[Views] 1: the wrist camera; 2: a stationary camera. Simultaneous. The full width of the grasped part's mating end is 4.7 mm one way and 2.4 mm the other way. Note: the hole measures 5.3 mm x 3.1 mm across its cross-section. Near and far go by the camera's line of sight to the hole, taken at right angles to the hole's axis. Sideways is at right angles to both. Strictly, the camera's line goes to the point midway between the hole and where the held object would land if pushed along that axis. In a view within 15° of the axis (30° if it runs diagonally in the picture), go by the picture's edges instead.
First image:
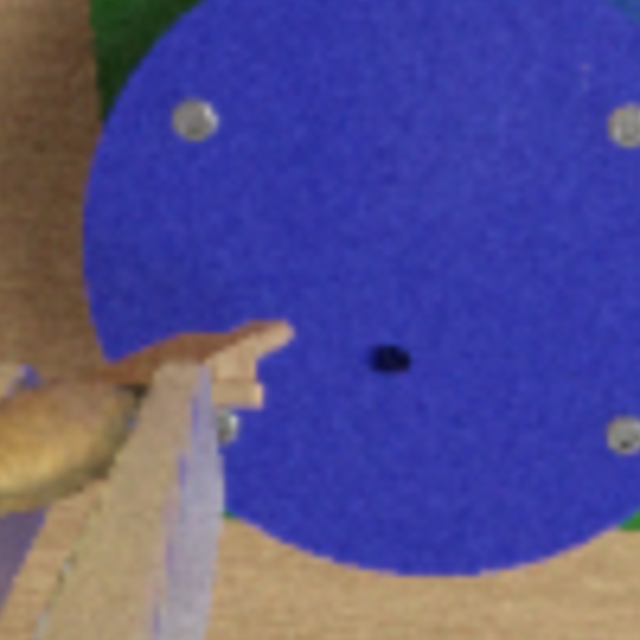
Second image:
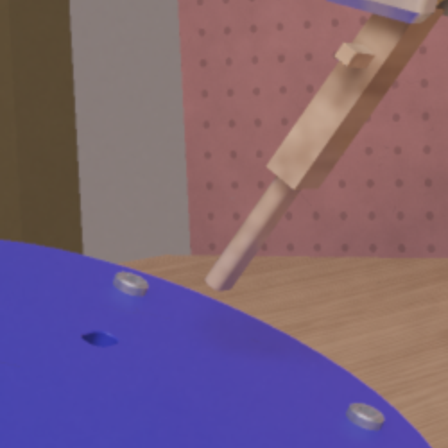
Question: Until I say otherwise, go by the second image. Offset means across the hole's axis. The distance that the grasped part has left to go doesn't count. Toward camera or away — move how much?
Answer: 6 mm toward the camera.
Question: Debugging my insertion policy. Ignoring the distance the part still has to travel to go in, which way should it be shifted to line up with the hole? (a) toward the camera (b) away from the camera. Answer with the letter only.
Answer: a
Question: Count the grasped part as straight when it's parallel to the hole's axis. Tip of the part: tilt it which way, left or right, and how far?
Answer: 13° to the right
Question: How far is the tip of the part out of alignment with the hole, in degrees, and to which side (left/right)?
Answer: 13 degrees, left
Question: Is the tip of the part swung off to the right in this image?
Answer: No.
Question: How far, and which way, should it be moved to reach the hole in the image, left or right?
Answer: 11 mm left
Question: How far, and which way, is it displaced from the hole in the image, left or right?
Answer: 11 mm right
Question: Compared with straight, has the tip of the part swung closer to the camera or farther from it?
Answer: farther
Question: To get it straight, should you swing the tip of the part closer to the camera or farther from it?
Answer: closer
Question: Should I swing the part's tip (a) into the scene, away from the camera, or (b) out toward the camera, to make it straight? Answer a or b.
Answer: b
